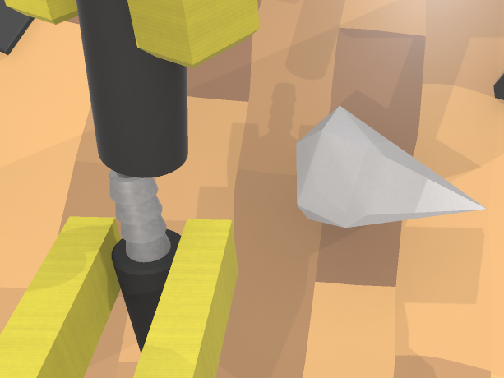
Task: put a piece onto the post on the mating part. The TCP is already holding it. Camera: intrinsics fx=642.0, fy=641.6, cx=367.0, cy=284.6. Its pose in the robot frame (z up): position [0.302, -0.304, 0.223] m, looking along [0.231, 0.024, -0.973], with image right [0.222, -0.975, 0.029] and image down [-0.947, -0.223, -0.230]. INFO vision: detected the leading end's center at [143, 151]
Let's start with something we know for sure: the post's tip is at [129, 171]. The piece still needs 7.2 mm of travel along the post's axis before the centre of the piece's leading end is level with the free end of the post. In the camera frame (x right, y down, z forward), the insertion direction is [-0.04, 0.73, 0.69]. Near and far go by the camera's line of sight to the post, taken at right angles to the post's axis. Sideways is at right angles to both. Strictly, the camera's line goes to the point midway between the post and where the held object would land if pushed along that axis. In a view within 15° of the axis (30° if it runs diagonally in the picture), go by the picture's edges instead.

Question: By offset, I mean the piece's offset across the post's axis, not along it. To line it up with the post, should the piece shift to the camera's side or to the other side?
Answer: the other side
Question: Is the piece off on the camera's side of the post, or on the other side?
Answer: the camera's side
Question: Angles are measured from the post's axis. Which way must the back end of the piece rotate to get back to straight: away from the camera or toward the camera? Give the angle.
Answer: Away from the camera, 8°
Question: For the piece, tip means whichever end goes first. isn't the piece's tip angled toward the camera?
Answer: no
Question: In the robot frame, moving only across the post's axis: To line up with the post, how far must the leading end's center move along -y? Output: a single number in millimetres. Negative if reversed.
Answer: -6
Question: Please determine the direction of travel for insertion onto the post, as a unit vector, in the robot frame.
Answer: [-0.54, -0.11, -0.84]
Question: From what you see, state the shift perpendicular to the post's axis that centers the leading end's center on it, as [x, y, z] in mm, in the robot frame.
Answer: [3.1, 5.9, -2.7]
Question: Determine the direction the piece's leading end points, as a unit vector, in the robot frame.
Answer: [-0.49, 0.06, -0.87]
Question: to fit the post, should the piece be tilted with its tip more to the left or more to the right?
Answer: right
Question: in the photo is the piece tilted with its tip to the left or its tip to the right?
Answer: left
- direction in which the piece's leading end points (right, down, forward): [-0.19, 0.65, 0.73]
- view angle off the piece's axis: 52°
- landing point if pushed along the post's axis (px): [152, 189]
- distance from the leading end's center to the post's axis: 7 mm
